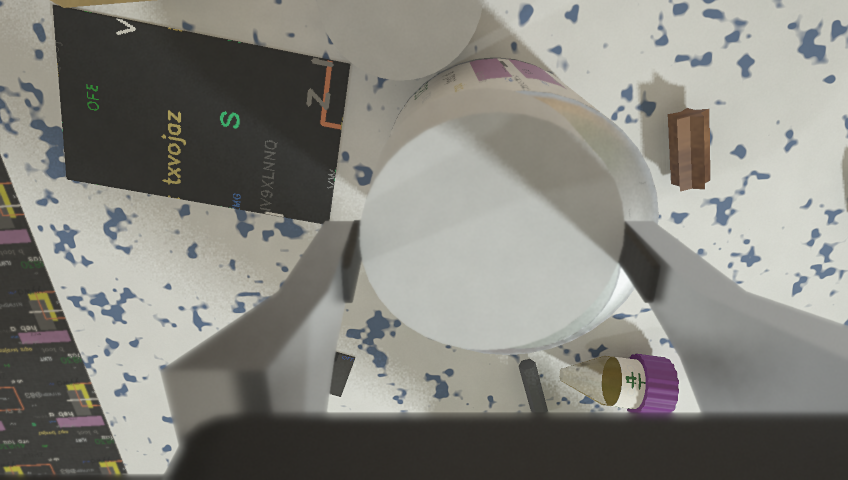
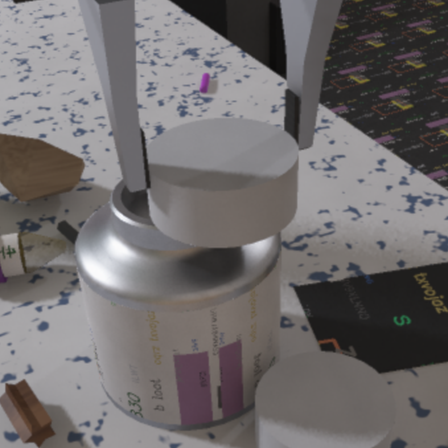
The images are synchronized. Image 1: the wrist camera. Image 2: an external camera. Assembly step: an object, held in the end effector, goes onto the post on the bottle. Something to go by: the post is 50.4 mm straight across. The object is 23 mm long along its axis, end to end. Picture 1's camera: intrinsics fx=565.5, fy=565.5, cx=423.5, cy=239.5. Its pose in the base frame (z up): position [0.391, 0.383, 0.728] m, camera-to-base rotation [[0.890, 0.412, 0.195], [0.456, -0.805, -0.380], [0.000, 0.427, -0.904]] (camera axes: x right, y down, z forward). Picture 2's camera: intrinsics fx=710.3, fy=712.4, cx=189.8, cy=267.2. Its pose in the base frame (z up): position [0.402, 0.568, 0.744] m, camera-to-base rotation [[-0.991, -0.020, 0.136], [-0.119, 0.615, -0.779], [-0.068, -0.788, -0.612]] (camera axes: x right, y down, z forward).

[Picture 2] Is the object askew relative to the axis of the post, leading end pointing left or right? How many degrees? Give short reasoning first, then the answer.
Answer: Leading end at (223, 205)
20 mm back along its center line: (220, 158)
If it were straight, that would be at (220, 158)
The difference has a component of 0.2 px right
At about 2.79 px/mm, that's 0.2 / 2.79 = 0.1 mm
Its tail end leans asin(0.1 / 20) = 0° that way
Answer: 0°

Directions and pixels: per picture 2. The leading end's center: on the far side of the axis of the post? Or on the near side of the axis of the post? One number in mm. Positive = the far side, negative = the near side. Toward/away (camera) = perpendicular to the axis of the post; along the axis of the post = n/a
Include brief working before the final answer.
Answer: Picture 2: leading end at (223, 205), post at (172, 191)
Picture 1: leading end at (482, 201), post at (526, 273)
Let g be the gap along the axis, d the offset away from picture 2's camera, and s the offset to the right in picture 2
s ≈ 18.9 mm
In picture 2 it looks -7.1 mm out along the axis: 0.85 g + 0.52 d - 0.02 s = -7.1
In picture 1 it looks -4.6 mm across the axis (right is positive): -0.63 d - 0.78 s = -4.6
Solving: g = 1.9 mm, d = -16.1 mm
Answer: -16.1
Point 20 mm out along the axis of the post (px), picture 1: (540, 314)
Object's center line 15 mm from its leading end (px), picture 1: (487, 227)
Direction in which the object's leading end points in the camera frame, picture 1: [0.01, -0.44, 0.90]
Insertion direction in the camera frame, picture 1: [0.00, -0.43, 0.90]
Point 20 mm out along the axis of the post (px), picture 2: (168, 146)
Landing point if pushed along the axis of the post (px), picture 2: (223, 210)
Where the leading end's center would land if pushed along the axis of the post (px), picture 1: (481, 199)
